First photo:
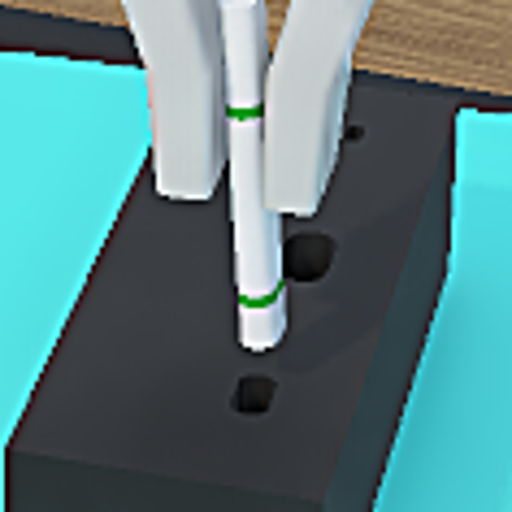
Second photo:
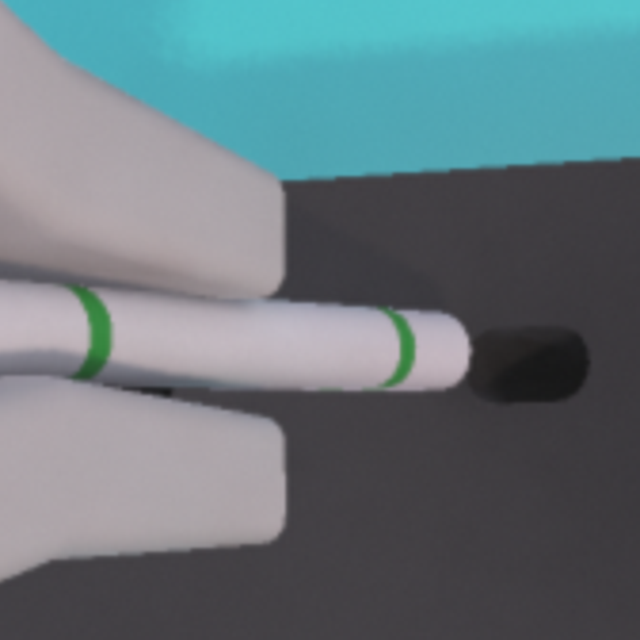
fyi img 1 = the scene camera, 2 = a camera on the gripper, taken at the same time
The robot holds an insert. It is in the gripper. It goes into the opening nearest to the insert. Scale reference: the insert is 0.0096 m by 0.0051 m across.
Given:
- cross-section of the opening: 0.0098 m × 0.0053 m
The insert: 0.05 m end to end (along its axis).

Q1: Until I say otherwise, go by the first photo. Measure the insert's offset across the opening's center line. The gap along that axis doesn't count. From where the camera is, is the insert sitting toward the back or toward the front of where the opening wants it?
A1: back

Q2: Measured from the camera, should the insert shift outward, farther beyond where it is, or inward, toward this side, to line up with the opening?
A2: Inward

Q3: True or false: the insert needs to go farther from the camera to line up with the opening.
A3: False

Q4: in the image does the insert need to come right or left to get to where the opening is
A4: left

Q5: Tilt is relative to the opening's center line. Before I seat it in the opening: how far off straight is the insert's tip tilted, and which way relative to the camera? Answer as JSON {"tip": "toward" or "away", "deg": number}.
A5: {"tip": "toward", "deg": 7}

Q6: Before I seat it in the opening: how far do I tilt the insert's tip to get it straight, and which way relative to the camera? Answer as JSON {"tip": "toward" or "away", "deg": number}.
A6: {"tip": "away", "deg": 7}

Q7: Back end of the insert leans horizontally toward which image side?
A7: Left

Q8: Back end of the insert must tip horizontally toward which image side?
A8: Right
